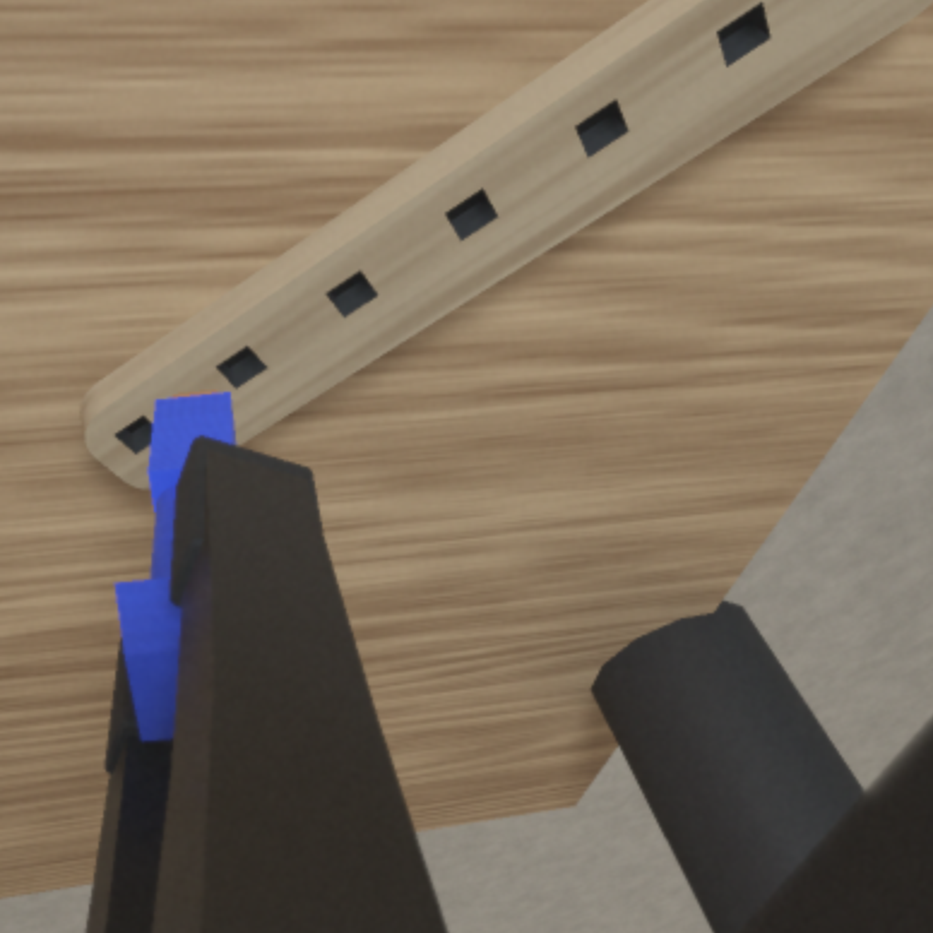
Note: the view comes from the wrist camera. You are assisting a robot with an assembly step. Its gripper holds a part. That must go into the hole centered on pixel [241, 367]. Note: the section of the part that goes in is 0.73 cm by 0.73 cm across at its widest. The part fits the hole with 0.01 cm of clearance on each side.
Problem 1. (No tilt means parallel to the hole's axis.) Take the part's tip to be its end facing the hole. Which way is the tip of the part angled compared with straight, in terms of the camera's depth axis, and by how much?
Away from the camera, 20°
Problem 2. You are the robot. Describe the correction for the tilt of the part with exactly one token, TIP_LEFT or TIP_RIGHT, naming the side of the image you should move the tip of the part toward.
TIP_LEFT
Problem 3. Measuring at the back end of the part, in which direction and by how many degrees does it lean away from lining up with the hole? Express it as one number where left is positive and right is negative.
+6°
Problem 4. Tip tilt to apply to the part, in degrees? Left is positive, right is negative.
+6°
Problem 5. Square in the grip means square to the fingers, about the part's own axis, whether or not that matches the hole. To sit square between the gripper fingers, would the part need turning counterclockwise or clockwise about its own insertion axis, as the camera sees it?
Clockwise
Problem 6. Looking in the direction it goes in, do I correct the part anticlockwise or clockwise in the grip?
clockwise
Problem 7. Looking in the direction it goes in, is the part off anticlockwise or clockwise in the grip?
anticlockwise
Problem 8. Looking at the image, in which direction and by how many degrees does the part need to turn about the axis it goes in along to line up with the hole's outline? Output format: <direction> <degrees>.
counterclockwise 29
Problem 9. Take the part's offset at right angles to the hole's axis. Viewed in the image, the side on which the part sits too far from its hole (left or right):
Left
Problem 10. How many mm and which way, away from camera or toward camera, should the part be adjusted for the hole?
16 mm away from the camera.
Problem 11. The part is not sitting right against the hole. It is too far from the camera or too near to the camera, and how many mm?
Too near to the camera, by 16 mm.
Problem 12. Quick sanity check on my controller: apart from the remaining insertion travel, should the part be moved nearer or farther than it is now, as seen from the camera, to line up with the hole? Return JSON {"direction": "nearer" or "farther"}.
{"direction": "farther"}
